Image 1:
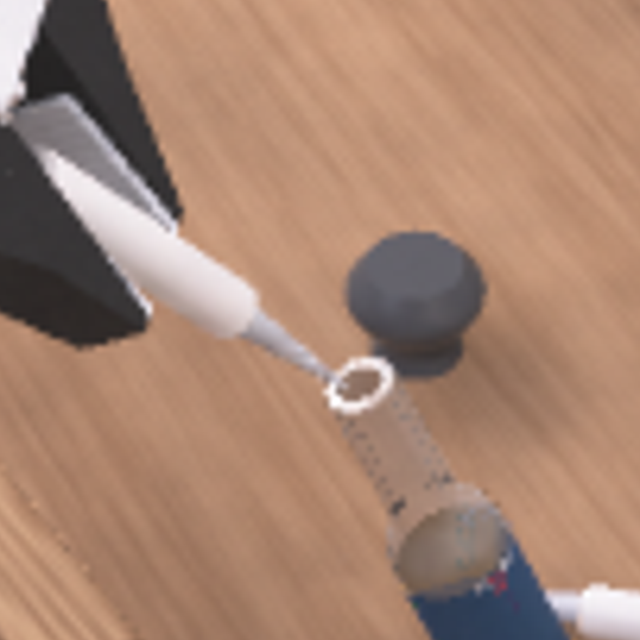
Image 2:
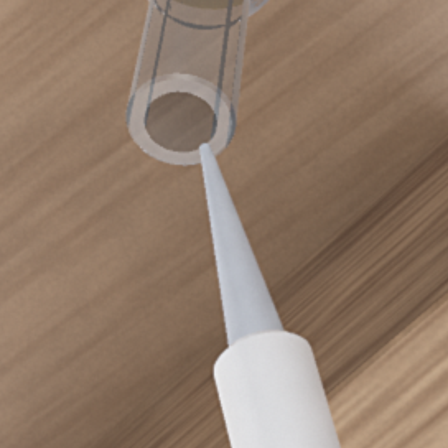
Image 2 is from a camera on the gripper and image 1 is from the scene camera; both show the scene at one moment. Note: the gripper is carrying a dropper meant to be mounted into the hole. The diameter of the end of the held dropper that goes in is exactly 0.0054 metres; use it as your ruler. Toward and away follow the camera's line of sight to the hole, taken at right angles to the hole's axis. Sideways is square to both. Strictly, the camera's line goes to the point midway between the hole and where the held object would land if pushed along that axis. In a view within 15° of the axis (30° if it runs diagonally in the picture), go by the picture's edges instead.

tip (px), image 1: [342, 385]
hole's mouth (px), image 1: [359, 384]
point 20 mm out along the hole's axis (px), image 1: [309, 293]
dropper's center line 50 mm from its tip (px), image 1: [128, 241]
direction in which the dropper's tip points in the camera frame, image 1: [0.58, 0.48, 0.66]
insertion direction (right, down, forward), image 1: [0.35, 0.73, 0.59]
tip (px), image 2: [204, 146]
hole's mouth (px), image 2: [180, 122]
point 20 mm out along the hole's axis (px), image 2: [160, 246]
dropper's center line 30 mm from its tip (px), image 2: [272, 396]
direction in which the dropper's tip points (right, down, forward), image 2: [-0.22, -0.70, 0.68]
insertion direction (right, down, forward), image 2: [0.04, -0.54, 0.84]
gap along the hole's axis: 2.8 mm
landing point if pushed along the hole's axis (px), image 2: [207, 131]
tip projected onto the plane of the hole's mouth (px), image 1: [349, 398]
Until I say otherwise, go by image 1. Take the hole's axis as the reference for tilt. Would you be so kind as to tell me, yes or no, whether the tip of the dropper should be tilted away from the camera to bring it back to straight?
No
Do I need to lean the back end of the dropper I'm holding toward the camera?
No.
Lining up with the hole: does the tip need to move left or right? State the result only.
right
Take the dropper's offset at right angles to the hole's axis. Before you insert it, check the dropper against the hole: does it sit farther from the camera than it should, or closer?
Closer
